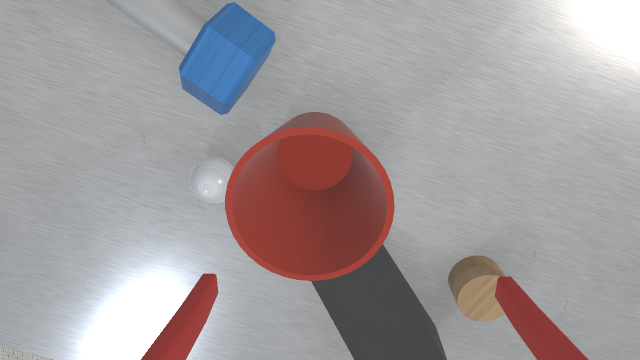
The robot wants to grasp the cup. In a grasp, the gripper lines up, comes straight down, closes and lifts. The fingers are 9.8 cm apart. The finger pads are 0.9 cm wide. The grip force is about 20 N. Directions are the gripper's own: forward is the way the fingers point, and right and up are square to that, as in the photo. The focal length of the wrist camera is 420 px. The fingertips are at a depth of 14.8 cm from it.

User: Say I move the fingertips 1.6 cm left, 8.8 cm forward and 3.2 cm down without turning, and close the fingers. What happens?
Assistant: It slips out as the fingers close.

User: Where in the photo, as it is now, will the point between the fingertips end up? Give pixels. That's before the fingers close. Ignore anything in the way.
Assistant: (317, 239)

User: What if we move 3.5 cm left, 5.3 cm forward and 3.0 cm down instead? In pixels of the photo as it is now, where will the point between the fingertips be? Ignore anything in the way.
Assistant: (278, 272)

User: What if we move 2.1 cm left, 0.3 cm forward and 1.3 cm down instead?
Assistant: (296, 310)
